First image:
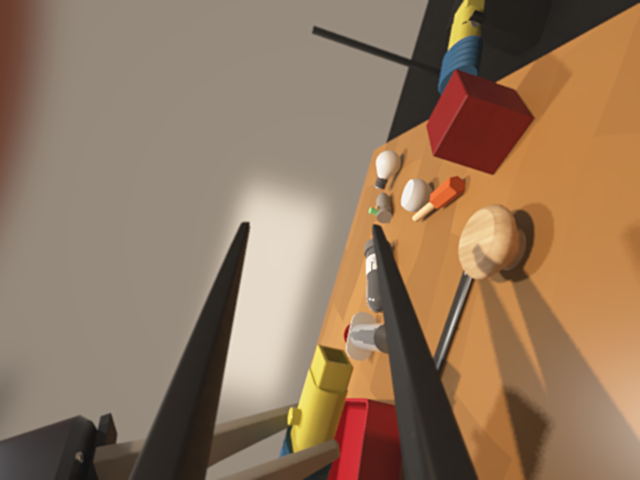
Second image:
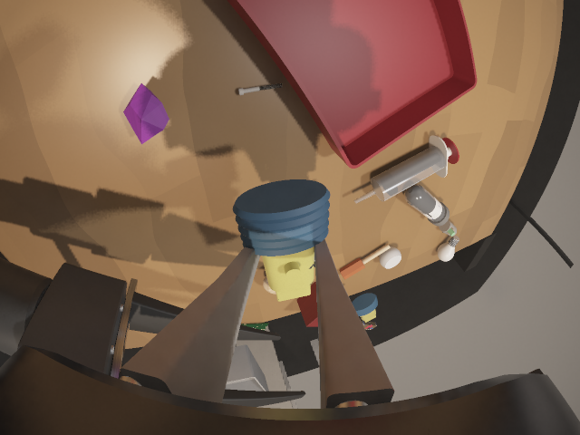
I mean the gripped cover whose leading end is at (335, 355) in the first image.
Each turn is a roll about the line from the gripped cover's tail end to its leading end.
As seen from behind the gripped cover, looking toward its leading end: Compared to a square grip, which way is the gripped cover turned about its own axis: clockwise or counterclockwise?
Counterclockwise
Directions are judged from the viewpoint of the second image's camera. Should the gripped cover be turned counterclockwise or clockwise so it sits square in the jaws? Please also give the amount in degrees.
Clockwise, 13°
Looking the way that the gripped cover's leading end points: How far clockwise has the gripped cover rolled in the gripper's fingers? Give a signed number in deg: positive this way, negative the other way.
-13
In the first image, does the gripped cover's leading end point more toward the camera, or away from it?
Toward
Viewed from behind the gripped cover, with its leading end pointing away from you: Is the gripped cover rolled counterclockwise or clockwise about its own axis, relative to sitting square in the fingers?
Counterclockwise
